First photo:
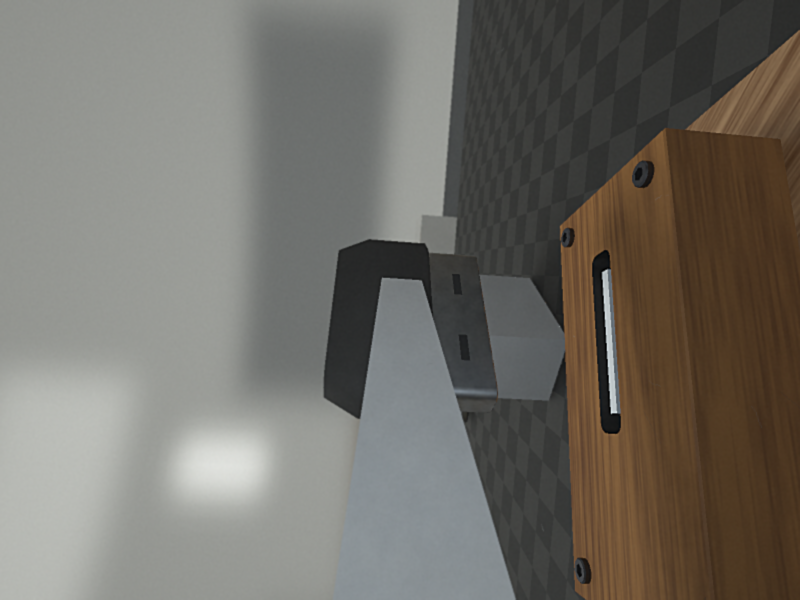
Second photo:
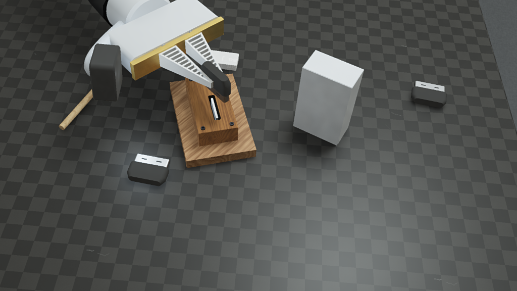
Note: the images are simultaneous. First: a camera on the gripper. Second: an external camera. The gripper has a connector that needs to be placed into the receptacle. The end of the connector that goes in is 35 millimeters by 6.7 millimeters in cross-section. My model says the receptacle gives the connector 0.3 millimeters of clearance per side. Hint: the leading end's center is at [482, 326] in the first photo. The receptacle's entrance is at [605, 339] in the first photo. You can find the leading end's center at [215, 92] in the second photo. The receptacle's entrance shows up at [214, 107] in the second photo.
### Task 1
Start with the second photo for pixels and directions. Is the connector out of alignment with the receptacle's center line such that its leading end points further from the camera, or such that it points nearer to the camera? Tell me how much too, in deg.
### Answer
0°

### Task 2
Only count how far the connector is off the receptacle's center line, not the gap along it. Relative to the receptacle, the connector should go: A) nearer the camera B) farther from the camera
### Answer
B

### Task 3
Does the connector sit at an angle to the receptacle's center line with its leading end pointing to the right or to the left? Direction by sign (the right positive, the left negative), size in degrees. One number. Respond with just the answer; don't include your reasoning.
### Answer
0

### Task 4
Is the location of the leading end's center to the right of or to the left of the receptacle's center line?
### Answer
Right

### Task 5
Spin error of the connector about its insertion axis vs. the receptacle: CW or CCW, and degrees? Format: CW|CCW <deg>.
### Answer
CCW 27

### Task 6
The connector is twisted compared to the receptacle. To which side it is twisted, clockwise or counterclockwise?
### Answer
Counterclockwise
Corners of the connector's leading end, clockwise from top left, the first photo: [476, 252], [499, 397], [489, 416], [469, 274]
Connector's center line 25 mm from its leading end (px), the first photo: [353, 318]
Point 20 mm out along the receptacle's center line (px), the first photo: [504, 333]
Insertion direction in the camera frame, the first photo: [1.00, 0.06, 0.07]
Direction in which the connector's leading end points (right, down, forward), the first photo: [1.00, 0.06, 0.07]
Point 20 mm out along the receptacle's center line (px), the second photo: [214, 94]
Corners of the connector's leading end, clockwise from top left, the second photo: [202, 83], [207, 80], [229, 100], [224, 103]
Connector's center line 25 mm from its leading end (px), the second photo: [215, 73]
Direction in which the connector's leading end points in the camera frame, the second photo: [-0.05, 0.61, 0.79]
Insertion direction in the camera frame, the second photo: [-0.05, 0.61, 0.79]
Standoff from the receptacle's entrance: 24.0 mm
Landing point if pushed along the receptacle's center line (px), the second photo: [216, 108]
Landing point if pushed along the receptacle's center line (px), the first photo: [601, 333]

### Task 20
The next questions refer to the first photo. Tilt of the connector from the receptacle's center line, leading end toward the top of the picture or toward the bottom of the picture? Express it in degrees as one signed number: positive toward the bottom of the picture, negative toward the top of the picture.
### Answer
0
